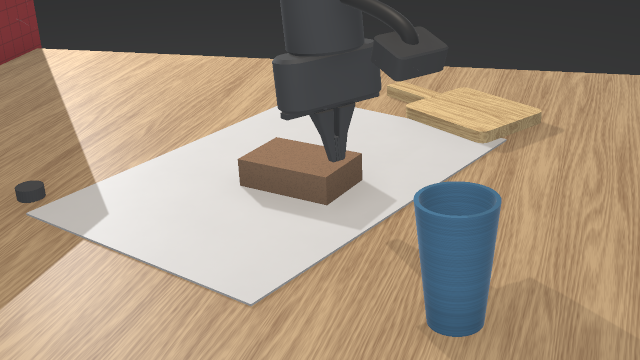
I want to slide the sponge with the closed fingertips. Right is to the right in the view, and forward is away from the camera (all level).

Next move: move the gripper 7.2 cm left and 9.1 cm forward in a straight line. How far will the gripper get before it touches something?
All the way
